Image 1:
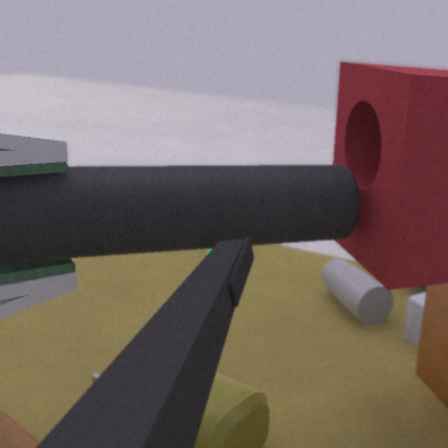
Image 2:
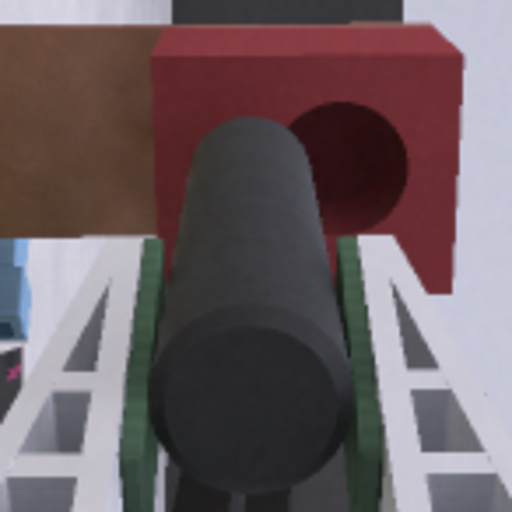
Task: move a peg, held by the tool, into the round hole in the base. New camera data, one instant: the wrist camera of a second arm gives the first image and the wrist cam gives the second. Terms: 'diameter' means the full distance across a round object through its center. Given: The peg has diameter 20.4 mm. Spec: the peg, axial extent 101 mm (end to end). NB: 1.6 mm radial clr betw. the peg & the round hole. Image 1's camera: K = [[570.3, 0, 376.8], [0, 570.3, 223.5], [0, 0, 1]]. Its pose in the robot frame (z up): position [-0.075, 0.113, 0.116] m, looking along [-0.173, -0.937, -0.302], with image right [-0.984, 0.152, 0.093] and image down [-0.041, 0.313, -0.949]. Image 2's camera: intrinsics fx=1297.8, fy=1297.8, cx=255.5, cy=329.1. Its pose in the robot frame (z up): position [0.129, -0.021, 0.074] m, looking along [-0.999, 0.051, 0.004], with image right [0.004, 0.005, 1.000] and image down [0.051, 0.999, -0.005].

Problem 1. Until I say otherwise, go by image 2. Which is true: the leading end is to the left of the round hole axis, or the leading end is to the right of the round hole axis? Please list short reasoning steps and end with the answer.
Leading end at (250, 174), round hole at (340, 170)
Gap along the axis ≈ 2.9 mm
Pushed straight in, it lands at (250, 170)
Its miss has a component of 89.9 px to the left
Scale that way ≈ 5.79 px/mm
Offset = 89.9 / 5.79 = 15.5 mm
So: left
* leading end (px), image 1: (347, 201)
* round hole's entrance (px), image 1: (361, 145)
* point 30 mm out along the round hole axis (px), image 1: (250, 144)
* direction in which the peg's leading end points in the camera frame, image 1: [0.90, -0.05, 0.44]
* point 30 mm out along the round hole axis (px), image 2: (353, 214)
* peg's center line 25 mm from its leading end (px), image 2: (250, 211)
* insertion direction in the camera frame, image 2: [-0.01, -0.34, 0.94]
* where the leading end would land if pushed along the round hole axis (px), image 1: (356, 201)
